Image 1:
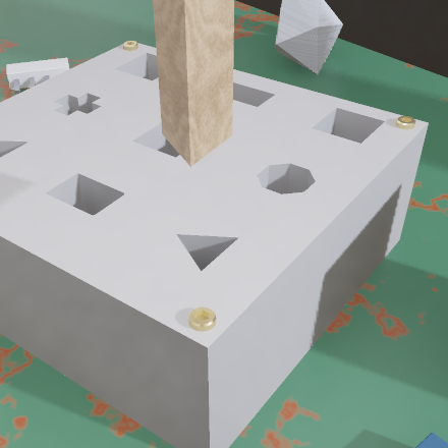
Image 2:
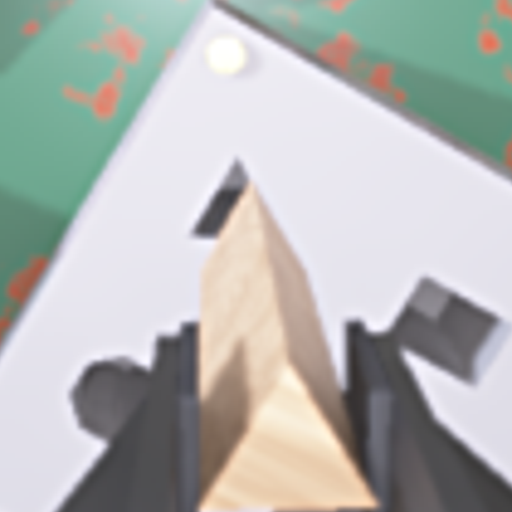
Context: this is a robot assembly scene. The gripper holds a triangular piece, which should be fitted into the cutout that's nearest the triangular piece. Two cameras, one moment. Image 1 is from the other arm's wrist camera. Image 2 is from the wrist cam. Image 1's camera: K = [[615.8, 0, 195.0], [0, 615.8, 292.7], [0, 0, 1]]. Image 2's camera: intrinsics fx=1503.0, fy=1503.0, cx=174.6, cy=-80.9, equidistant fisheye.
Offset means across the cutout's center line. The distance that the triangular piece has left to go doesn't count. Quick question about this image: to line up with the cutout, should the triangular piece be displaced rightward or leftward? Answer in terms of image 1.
It should be displaced rightward.

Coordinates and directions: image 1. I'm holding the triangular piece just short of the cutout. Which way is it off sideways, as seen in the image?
Left.

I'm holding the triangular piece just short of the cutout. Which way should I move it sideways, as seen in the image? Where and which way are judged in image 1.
Right.

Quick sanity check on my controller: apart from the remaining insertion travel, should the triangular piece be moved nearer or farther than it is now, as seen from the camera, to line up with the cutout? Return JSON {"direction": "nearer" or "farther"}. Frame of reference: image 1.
{"direction": "farther"}
